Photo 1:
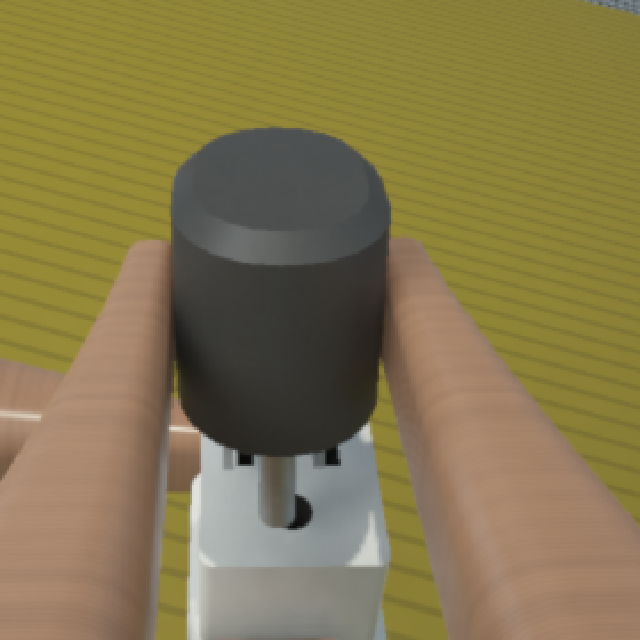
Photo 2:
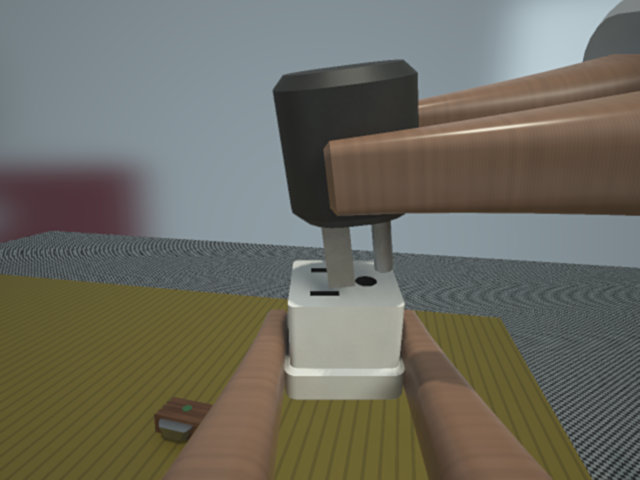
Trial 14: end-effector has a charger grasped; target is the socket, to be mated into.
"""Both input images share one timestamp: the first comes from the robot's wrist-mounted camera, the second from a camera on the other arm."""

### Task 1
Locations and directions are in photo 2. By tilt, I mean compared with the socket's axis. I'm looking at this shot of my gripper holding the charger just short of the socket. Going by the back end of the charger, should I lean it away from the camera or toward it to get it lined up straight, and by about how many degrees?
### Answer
Away from the camera, 2°
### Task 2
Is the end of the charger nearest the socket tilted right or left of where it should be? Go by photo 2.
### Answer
right
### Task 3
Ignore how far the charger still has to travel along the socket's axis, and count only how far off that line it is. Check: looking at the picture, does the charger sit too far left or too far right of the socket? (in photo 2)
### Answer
Too far right
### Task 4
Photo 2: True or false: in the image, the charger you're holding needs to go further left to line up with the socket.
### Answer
True
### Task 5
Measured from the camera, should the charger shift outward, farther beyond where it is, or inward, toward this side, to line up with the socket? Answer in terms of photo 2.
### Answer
Outward
